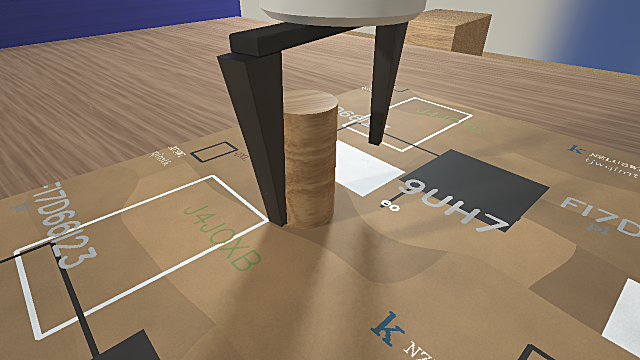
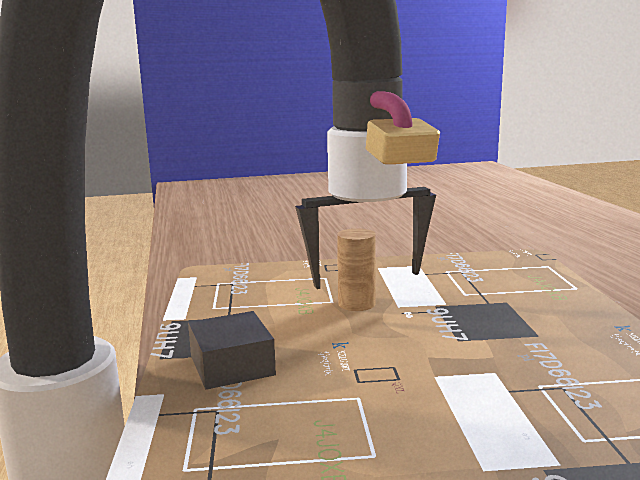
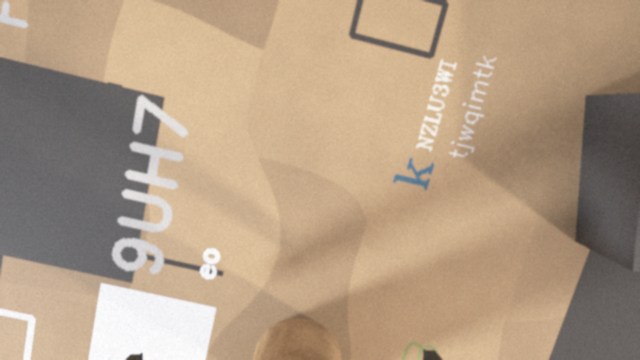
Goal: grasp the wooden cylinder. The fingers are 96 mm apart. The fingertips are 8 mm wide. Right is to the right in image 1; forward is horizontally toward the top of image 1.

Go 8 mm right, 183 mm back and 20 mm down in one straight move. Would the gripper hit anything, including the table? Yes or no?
Yes
